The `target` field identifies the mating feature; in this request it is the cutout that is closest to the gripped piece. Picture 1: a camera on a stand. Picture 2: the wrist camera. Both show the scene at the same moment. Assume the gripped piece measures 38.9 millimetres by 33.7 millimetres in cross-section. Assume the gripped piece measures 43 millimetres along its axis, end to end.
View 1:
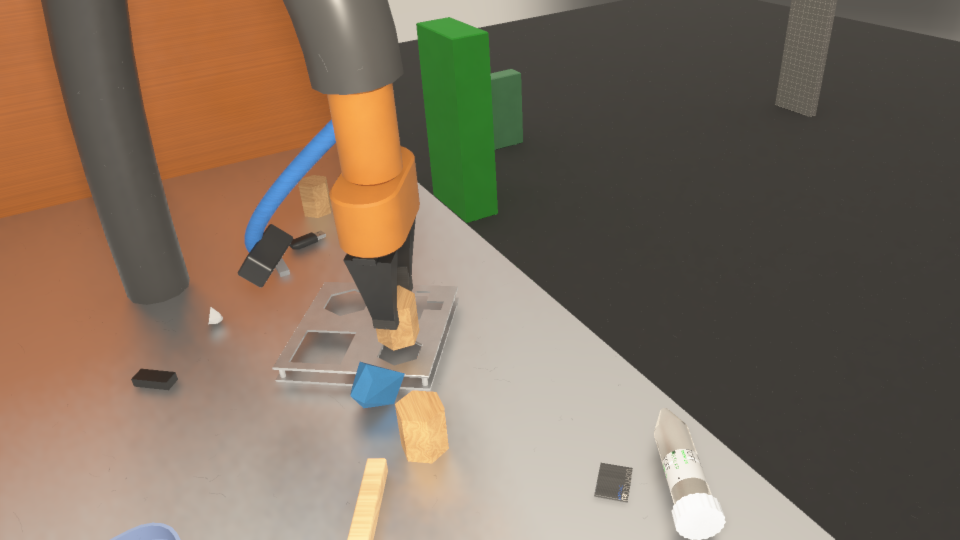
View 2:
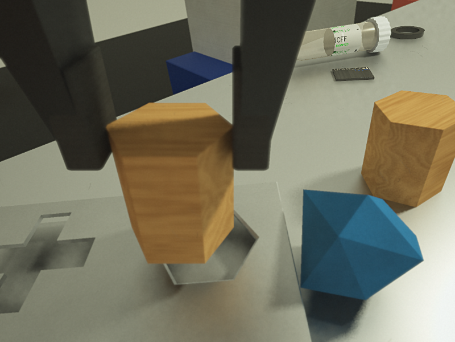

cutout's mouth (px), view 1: [399, 350]
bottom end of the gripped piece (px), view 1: [399, 335]
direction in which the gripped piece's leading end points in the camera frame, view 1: [0.05, 0.79, 0.61]
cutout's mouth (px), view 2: [206, 241]
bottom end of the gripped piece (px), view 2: [182, 227]
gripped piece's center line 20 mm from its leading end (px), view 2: [177, 186]
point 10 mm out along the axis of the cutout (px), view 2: [202, 224]
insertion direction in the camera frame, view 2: [0.10, 0.79, 0.61]
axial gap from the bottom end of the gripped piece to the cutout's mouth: 11.0 mm
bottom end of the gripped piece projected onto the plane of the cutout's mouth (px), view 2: [187, 245]
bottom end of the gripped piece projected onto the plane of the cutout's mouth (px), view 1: [400, 345]

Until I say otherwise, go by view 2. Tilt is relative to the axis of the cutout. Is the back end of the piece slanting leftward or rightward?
It slants rightward.

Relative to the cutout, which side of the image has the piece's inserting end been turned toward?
Left

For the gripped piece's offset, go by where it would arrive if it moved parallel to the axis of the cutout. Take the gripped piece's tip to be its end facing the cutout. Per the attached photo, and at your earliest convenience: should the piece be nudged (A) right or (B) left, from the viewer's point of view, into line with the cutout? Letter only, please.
A

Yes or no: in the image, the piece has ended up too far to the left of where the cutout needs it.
Yes

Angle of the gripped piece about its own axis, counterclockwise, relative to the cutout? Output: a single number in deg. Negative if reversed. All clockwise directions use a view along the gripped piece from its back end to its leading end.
-1.3
